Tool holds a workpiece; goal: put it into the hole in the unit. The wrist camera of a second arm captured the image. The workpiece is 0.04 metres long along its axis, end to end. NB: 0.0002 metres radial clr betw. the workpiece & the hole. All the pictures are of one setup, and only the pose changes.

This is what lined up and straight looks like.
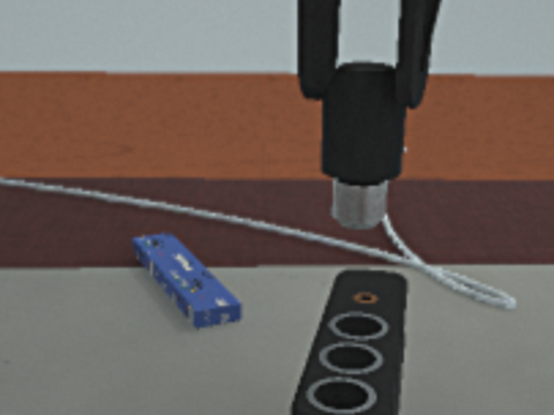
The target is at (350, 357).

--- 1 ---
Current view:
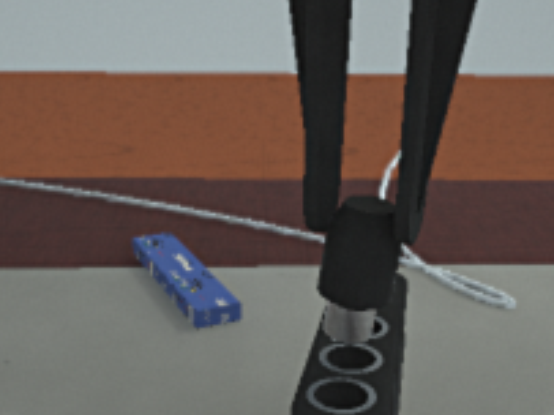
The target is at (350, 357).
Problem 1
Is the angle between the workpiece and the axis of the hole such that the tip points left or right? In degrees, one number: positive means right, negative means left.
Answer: -7
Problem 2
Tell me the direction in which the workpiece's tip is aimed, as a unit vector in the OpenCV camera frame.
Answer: [-0.12, 0.88, 0.47]

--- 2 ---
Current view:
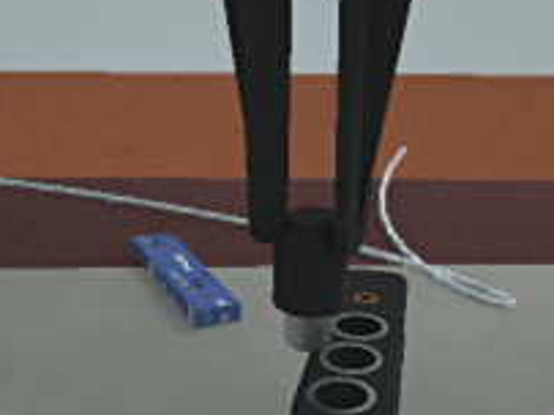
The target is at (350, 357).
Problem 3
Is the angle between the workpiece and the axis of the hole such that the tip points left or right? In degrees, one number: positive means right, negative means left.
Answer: -1
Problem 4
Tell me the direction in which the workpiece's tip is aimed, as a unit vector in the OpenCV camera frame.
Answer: [-0.02, 0.88, 0.47]

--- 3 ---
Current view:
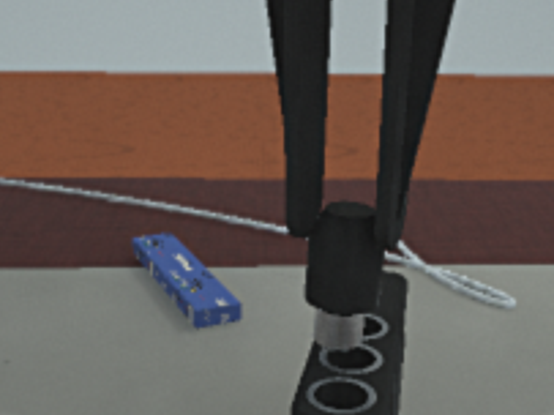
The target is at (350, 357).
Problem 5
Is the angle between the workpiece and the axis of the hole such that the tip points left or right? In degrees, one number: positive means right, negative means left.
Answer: -3
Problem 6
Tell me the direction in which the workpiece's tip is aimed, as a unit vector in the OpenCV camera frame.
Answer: [-0.06, 0.91, 0.42]

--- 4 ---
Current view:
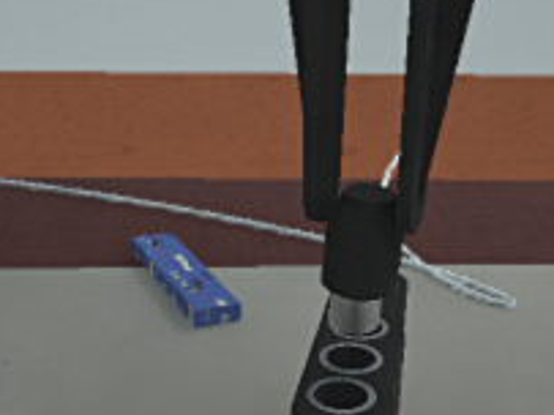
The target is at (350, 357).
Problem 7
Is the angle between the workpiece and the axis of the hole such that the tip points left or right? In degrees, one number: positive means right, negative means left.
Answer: -4
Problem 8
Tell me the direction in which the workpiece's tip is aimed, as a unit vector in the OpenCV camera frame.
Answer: [-0.07, 0.87, 0.48]

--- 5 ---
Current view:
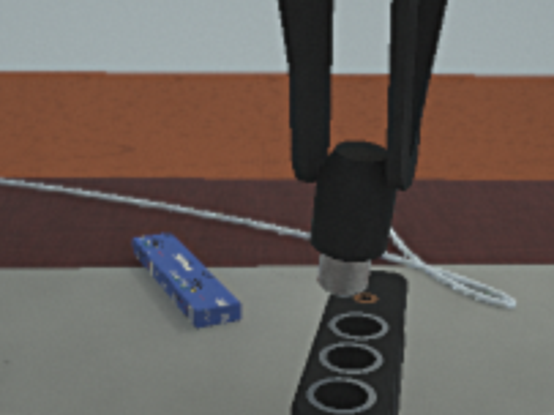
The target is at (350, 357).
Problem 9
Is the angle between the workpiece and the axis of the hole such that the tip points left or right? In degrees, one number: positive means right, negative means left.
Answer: -5
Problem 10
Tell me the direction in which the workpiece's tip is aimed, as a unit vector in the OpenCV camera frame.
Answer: [-0.09, 0.83, 0.55]
